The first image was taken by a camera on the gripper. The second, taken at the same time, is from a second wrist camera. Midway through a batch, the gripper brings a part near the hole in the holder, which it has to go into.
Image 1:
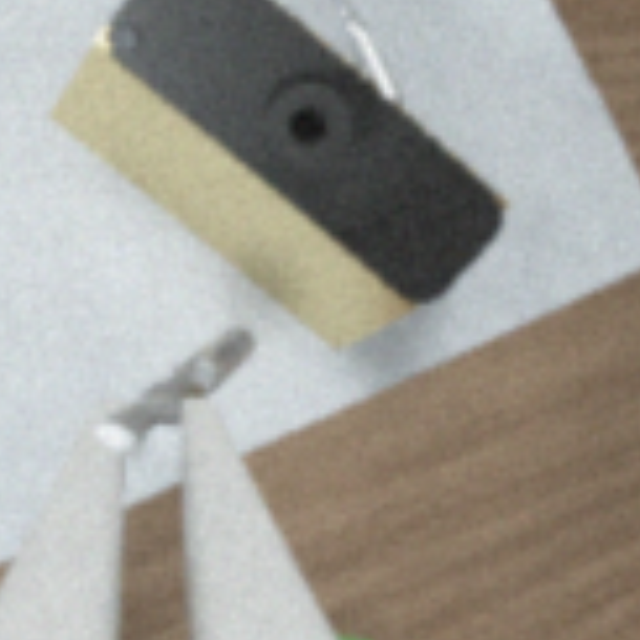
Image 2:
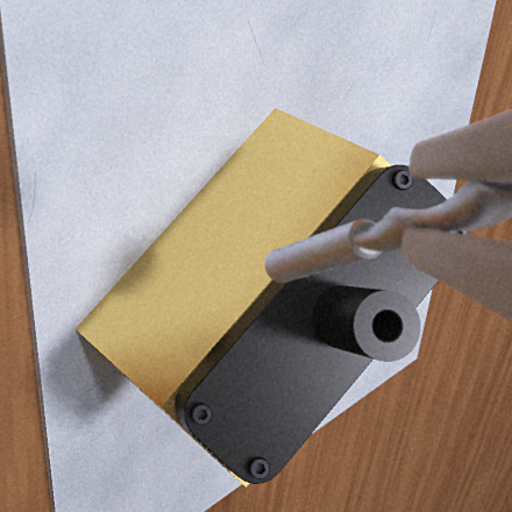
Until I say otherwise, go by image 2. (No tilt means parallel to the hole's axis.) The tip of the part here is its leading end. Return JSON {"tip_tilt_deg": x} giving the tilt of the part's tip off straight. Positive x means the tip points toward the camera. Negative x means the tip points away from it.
{"tip_tilt_deg": 6}
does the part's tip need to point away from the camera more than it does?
yes
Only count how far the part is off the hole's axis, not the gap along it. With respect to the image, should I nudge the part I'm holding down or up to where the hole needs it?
down
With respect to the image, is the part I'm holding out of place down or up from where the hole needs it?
up
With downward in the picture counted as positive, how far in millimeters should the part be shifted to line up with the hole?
+10 mm
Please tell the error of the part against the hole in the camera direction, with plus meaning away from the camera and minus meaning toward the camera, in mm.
-38 mm
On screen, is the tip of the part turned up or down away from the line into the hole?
down
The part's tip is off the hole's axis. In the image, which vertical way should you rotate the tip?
Up
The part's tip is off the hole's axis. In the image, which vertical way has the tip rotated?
Down
